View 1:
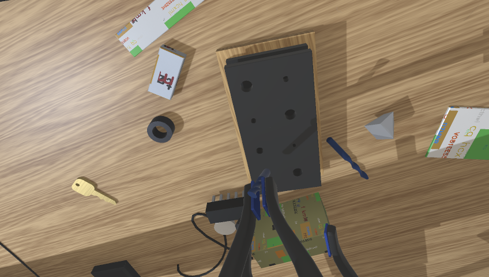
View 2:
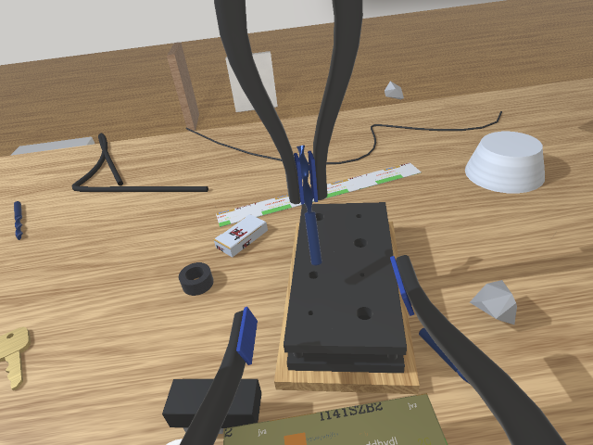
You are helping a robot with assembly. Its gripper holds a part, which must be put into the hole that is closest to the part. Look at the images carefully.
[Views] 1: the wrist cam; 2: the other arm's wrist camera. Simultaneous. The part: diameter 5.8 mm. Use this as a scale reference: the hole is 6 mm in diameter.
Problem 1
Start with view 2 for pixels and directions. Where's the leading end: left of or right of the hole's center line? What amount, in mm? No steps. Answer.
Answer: 2.3 mm right
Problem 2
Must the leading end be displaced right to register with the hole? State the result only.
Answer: no
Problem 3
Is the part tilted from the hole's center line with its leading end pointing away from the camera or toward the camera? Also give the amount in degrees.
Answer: 29° toward
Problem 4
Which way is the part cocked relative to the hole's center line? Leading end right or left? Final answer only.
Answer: right
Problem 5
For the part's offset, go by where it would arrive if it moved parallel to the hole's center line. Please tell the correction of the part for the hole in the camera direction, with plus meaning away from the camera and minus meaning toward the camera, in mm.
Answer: +9.2 mm
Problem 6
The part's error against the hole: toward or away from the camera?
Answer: Toward
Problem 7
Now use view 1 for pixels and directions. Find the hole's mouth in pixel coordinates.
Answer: (259, 150)
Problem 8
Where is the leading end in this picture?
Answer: (266, 172)
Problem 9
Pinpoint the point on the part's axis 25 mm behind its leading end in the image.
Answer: (262, 179)
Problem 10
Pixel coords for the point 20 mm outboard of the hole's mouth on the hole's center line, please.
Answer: (260, 166)
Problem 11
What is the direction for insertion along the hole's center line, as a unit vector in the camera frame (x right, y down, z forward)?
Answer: [0.02, -0.53, 0.85]
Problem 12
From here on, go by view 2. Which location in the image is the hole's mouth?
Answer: (313, 275)
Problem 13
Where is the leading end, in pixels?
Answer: (316, 264)
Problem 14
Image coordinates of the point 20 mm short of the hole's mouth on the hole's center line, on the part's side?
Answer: (311, 248)
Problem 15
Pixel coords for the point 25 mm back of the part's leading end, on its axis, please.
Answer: (310, 217)
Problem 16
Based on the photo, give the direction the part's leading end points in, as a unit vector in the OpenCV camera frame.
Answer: [0.14, 0.98, 0.14]
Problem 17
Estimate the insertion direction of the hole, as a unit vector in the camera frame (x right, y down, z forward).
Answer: [0.10, 0.79, 0.61]
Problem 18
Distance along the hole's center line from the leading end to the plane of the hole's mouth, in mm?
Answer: 17.0 mm
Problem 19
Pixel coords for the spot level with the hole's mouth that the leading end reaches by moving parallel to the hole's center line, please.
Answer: (318, 286)
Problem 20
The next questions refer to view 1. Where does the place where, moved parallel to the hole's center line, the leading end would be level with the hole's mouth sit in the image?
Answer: (265, 158)
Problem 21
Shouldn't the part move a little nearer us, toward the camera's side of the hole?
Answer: Yes
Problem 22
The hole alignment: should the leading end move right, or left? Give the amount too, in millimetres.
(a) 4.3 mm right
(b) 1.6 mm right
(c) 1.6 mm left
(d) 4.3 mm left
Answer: d
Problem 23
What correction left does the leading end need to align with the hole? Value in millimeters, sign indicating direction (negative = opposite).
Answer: 4.3
